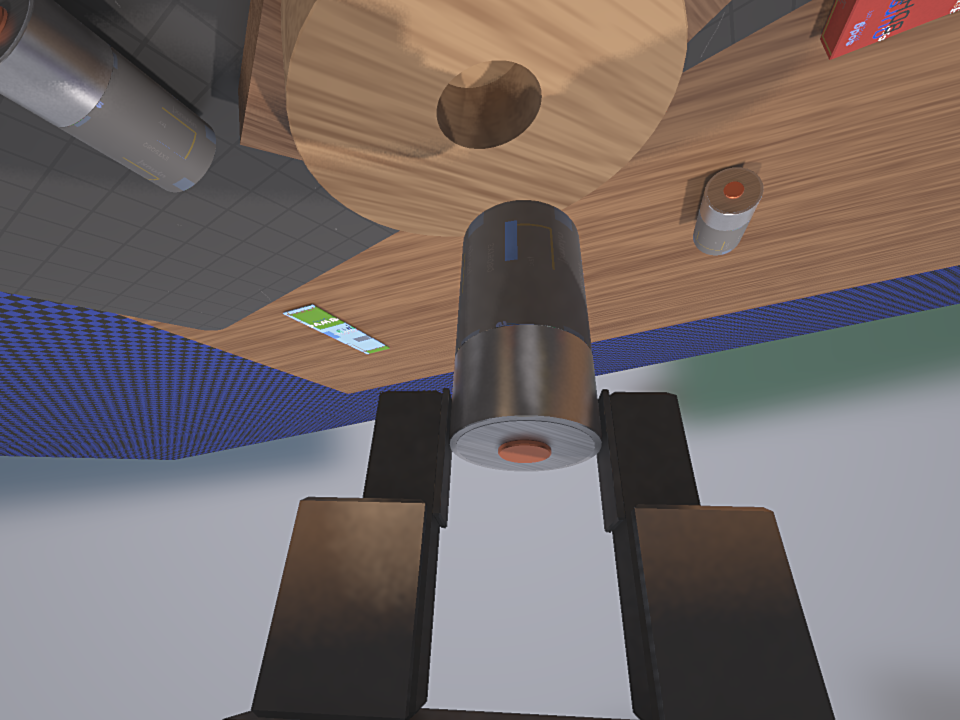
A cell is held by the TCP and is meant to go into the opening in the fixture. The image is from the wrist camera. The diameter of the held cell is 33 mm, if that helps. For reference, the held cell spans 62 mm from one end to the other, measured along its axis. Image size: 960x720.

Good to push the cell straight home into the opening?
No. Swing the cell's tail end 7.6° right and 18.2° away from the camera, pivoting on its leading end. Move the cell 0.7 mm left and 0.8 mm away from the camera. Then slide it straight in.
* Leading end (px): (520, 246)
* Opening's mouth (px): (489, 109)
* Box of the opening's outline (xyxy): [436, 60, 541, 149]
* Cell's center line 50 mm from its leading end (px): (523, 403)
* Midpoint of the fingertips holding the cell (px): (523, 401)
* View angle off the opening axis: 46.4°
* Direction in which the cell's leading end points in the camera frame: [0.04, -0.86, 0.51]
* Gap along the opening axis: 49.5 mm
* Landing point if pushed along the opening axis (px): (490, 107)
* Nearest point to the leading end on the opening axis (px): (518, 248)
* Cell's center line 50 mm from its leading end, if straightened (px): (556, 418)
